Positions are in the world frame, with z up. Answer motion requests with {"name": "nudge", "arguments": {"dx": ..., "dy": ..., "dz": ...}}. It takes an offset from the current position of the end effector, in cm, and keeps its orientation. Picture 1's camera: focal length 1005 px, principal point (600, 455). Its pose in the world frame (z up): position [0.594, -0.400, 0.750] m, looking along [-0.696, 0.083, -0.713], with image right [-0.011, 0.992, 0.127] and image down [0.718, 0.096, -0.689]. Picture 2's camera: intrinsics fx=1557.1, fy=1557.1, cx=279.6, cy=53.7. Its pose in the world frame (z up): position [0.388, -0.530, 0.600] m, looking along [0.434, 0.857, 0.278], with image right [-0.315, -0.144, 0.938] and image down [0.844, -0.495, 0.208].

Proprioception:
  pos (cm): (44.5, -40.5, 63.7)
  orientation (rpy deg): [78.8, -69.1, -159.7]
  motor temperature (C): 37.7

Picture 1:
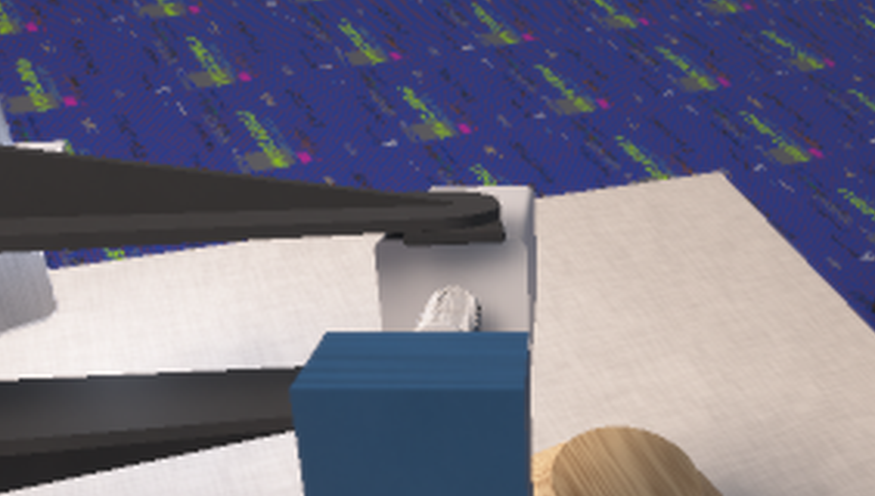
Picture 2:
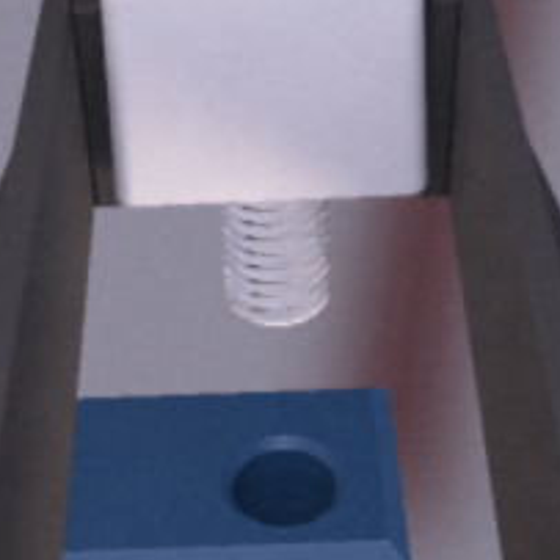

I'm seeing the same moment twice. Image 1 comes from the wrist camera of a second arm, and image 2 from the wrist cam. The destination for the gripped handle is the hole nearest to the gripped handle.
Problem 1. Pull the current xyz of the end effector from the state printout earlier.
(44.5, -40.5, 63.7)
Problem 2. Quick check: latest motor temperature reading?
37.7 C
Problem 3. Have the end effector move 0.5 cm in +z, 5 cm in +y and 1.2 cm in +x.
{"name": "nudge", "arguments": {"dx": 1.2, "dy": 5.0, "dz": 0.5}}
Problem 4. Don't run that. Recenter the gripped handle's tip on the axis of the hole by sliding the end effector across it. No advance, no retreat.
{"name": "nudge", "arguments": {"dx": 0.0, "dy": 0.0, "dz": 0.0}}
